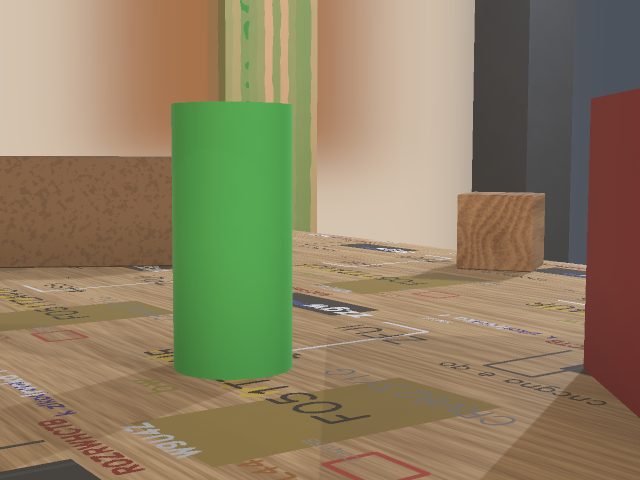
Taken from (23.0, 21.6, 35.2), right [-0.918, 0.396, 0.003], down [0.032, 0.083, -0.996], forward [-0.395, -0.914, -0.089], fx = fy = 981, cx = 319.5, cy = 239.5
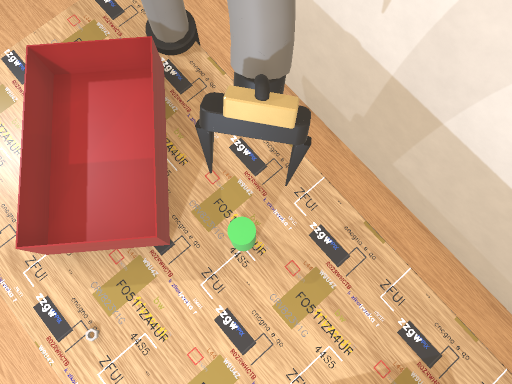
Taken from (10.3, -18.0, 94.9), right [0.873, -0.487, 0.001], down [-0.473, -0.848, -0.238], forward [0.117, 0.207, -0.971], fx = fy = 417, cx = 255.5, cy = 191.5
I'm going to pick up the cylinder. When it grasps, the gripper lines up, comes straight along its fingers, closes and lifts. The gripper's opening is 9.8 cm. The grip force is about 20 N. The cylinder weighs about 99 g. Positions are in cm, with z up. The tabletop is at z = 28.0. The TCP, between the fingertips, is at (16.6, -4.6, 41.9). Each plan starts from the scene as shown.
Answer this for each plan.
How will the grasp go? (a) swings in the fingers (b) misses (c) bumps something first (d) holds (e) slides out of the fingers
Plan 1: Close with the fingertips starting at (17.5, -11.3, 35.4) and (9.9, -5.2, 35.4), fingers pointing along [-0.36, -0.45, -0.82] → e
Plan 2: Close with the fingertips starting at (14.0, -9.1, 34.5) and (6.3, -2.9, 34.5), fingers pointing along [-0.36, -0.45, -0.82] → c
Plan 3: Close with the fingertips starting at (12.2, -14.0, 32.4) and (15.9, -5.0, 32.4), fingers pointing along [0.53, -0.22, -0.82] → d
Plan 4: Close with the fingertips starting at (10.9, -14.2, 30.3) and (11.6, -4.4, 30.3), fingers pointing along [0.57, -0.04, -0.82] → e
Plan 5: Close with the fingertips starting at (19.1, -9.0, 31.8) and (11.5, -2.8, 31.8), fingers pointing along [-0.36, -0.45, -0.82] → b
